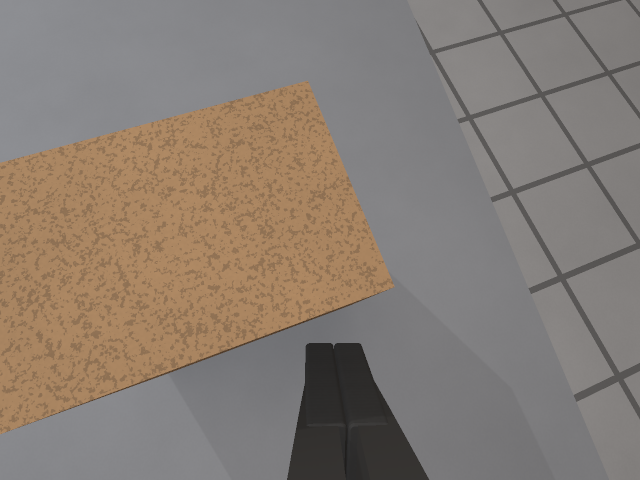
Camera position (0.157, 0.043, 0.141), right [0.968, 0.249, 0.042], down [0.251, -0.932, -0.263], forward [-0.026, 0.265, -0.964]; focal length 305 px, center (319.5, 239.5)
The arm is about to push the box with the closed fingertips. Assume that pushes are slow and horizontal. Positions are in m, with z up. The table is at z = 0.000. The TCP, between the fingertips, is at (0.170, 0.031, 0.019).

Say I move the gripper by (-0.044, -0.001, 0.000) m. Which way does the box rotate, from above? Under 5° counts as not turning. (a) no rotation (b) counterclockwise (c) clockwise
c

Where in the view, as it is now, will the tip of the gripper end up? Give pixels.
(219, 338)
